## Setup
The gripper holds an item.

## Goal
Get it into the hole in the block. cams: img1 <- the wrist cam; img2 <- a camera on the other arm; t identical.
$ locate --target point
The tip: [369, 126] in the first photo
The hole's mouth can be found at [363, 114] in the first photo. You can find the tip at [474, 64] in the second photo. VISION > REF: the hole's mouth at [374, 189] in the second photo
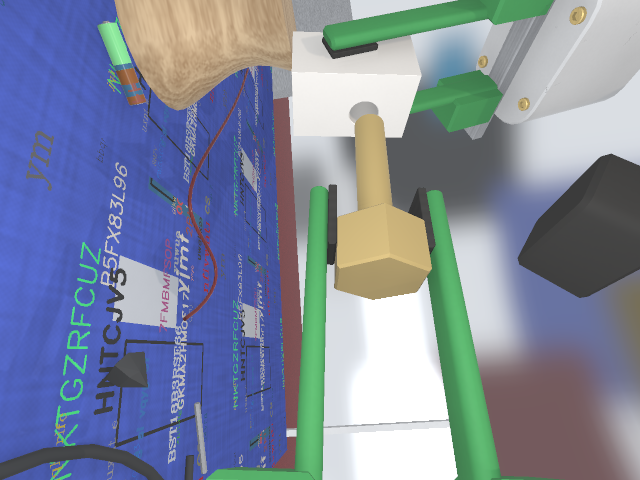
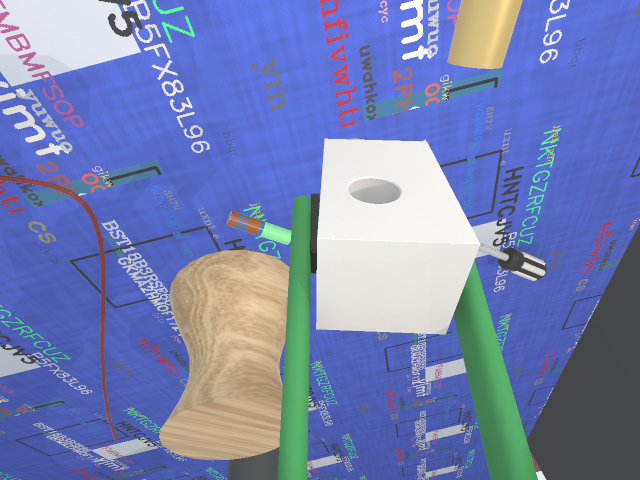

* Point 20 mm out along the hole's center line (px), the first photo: [369, 158]
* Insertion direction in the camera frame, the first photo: [-0.02, -0.86, 0.51]
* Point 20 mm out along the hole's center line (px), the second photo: [388, 72]
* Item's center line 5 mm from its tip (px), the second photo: [484, 25]
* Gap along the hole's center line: 0.0210 m
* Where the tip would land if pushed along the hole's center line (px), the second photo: [442, 185]
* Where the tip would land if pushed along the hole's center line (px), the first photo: [362, 78]
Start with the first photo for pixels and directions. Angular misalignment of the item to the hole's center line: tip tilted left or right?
Right
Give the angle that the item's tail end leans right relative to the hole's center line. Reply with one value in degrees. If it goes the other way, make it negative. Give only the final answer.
-3
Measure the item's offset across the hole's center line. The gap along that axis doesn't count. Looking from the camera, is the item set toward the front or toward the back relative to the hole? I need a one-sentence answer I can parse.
It is set toward the front.
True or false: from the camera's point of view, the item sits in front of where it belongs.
True
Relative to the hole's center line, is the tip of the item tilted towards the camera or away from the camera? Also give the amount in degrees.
Away, 2 degrees
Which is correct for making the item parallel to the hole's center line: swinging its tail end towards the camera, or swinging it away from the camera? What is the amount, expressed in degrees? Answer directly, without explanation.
Away, 2 degrees
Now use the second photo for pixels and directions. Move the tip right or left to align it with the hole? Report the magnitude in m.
Left, 0.0121 m
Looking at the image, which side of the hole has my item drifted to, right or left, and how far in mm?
Right, 12.1 mm
